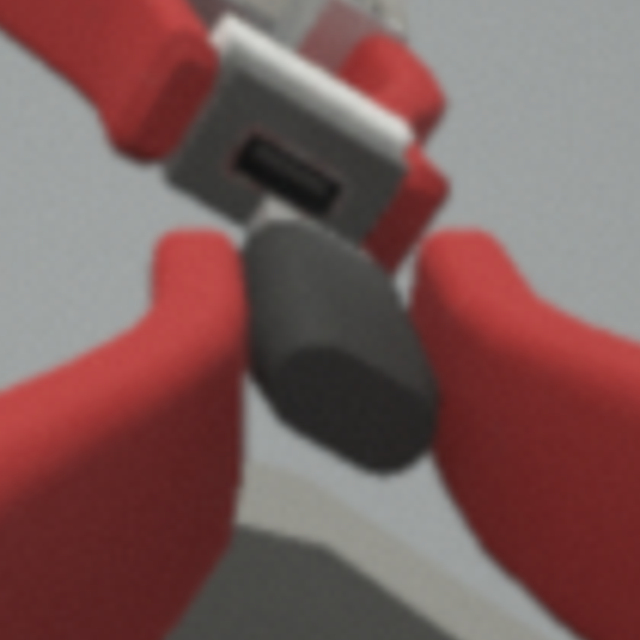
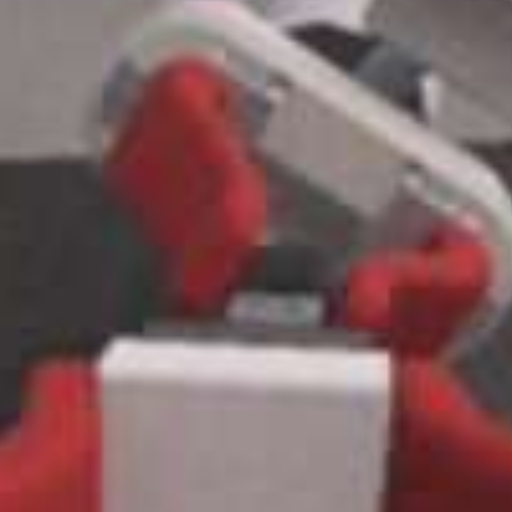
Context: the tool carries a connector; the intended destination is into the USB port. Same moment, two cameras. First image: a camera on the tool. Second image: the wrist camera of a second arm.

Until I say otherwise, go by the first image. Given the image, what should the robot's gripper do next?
It's lined up and straight, so guide it straight in.
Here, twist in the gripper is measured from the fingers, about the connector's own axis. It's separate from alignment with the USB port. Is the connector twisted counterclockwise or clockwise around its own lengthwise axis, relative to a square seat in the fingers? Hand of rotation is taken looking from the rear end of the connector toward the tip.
Clockwise
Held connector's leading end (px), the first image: (307, 246)
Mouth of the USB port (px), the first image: (287, 177)
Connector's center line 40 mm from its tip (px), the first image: (349, 401)
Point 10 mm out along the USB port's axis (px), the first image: (293, 199)
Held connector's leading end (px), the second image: (271, 333)
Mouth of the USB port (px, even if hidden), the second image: (255, 398)
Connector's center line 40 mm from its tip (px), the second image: (288, 269)
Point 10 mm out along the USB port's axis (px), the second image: (262, 372)
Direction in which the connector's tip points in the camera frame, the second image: [-0.19, 0.31, -0.93]
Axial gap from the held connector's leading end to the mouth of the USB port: 27 mm
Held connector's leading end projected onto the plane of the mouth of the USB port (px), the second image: (255, 397)
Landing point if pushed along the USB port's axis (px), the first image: (287, 177)
